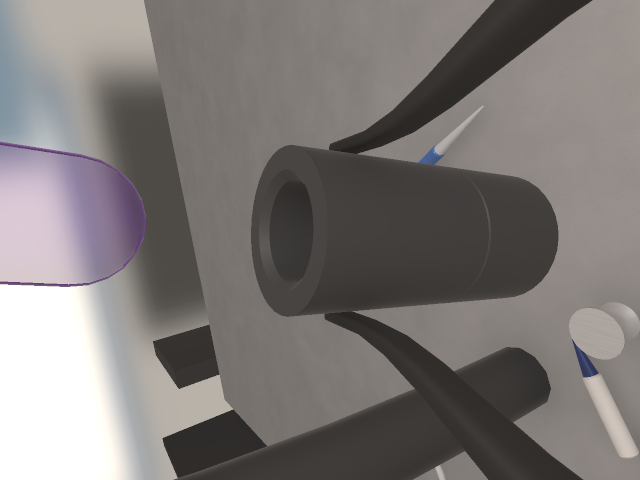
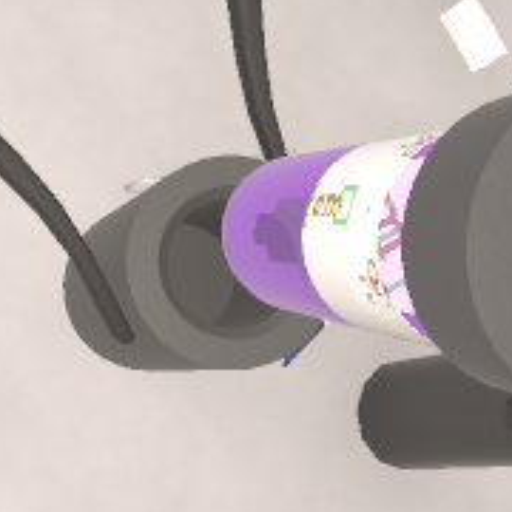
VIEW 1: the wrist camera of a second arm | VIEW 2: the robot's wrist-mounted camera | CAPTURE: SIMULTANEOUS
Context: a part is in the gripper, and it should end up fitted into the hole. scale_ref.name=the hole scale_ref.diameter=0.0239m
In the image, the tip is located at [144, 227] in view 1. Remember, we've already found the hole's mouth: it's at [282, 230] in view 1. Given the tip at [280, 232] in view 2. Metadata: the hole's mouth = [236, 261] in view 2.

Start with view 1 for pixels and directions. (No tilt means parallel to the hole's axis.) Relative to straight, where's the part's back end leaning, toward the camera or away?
It's leaning away from the camera.
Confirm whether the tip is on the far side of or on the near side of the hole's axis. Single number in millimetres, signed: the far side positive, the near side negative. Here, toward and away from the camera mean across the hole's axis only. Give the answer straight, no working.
-2.6
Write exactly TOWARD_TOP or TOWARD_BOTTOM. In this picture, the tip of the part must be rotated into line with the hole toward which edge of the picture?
TOWARD_TOP
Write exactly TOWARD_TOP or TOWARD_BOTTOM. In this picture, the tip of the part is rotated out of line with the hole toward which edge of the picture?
TOWARD_BOTTOM
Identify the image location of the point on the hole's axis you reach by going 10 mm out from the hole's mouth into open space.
[241, 229]
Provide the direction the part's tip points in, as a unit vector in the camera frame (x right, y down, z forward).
[0.90, 0.09, 0.43]
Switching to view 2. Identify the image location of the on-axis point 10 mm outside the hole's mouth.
[252, 257]
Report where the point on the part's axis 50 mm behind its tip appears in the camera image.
[394, 237]
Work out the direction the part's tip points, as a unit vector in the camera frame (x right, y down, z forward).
[-0.42, -0.03, 0.91]
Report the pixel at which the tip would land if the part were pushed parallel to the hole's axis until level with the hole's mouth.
[230, 249]
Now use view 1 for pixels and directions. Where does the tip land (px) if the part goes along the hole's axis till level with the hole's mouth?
[287, 231]
